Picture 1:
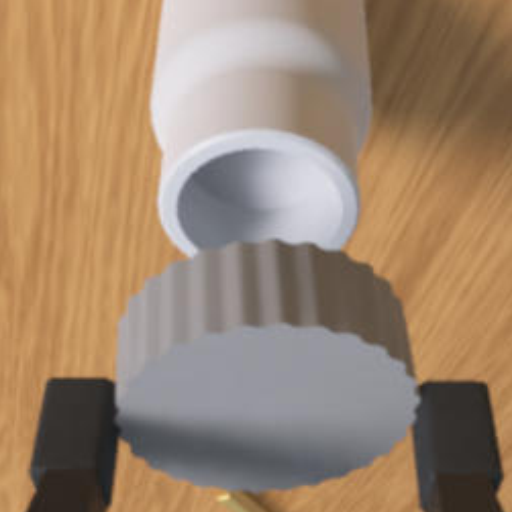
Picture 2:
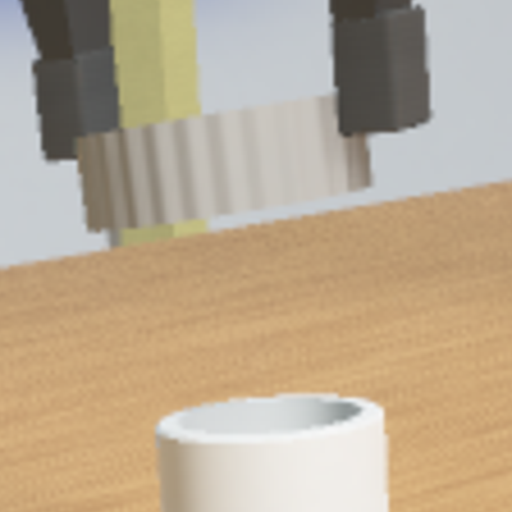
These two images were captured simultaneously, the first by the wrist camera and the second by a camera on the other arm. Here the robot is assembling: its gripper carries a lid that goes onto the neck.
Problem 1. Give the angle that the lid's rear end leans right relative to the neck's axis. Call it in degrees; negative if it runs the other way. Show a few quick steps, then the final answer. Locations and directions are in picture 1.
Leading end at [262, 340]
10 mm back along its center line: [266, 403]
If it were straight, that would be at [261, 403]
The difference has a component of 5.3 px right
At about 7.9 px/mm, that's 5.3 / 7.9 = 0.7 mm
Its rear end leans asin(0.7 / 10) = 4° that way, so its leading end points left
=> 4
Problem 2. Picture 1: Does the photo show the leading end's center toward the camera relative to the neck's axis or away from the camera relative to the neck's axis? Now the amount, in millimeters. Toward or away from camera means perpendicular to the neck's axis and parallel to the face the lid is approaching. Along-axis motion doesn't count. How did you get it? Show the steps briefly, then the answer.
Picture 1: leading end at [262, 340], neck at [259, 213]
Picture 2: leading end at [227, 209], neck at [268, 415]
Let g be the gap along the axis, d the offset away from picture 1's camera, and s the offset to the right in picture 1
s ≈ 0.8 mm
In picture 1 it looks 16.4 mm out along the axis: 0.7 g + 0.71 d = 16.4
In picture 2 it looks 28.1 mm out along the axis: 0.98 g + 0.15 d + 0.1 s = 28.1
Solving: g = 29.5 mm, d = -6.0 mm
=> Toward, 6.0 mm
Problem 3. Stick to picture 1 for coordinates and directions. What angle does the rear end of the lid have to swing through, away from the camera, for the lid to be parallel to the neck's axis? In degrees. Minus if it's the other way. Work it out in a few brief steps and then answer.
If it were straight, the lid would be seen about 52° from end-on
It's seen about 52° from end-on
Its rear end leans 52 - 52 = 0°
=> 0
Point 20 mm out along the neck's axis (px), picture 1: [257, 313]
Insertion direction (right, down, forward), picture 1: [0.02, -0.84, 0.54]
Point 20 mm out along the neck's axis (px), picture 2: [260, 272]
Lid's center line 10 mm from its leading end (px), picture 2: [218, 133]
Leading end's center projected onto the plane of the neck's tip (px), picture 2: [240, 423]
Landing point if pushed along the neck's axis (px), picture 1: [264, 184]
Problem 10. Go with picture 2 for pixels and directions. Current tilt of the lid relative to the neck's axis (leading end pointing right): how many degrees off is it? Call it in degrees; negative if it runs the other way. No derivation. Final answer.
3
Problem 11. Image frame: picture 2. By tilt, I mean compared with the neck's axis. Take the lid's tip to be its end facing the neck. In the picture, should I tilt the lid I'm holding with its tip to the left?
Yes
